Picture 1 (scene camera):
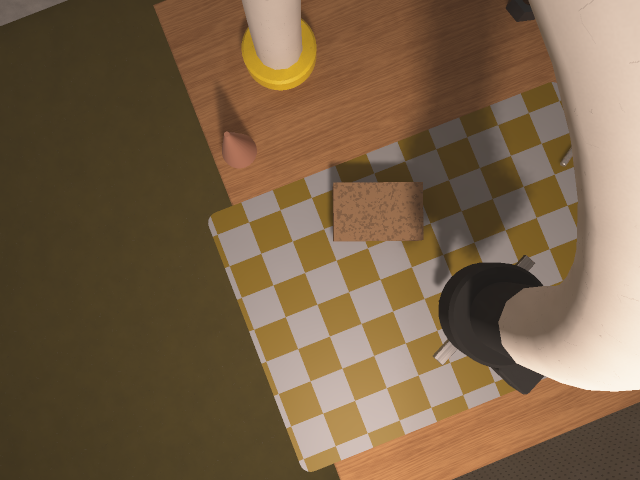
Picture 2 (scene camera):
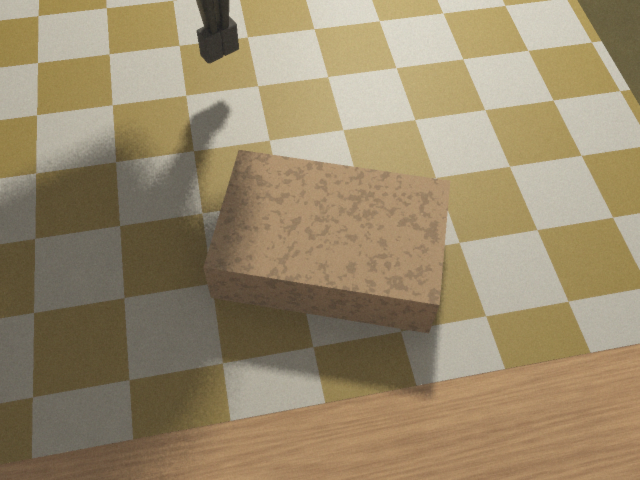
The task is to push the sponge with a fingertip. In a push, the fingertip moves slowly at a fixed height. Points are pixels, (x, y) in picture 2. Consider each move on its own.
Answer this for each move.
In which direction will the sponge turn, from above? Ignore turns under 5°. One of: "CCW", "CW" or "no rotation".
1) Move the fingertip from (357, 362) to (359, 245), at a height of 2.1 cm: CCW
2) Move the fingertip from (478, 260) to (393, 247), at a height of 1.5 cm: no rotation
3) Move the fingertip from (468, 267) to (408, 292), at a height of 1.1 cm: CW
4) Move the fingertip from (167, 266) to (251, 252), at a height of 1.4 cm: no rotation
